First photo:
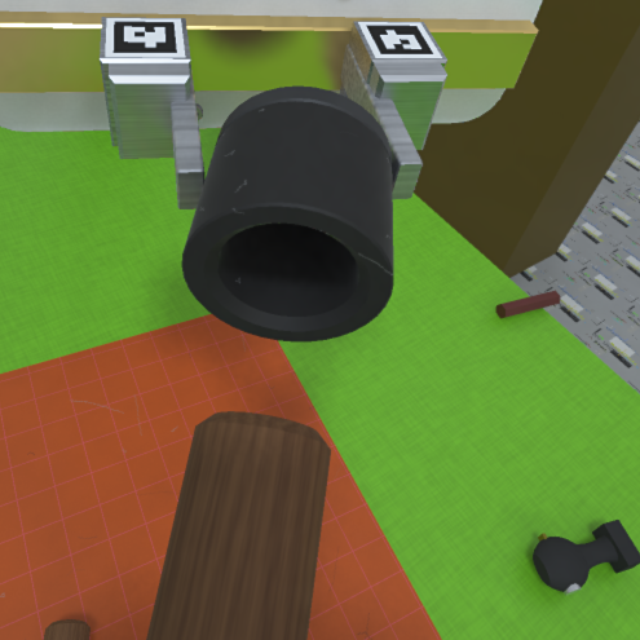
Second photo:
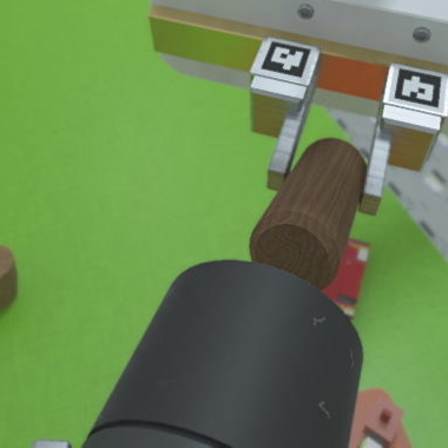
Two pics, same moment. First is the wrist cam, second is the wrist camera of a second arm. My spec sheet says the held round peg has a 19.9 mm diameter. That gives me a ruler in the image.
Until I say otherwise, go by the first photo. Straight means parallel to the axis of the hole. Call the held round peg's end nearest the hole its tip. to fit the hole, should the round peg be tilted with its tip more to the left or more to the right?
left

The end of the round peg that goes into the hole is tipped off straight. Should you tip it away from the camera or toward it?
away

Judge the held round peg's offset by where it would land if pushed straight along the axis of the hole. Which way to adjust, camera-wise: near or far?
Near.

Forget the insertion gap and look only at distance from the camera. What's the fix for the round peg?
Move it toward the camera.

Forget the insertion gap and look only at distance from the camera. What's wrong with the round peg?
Too far from the camera.
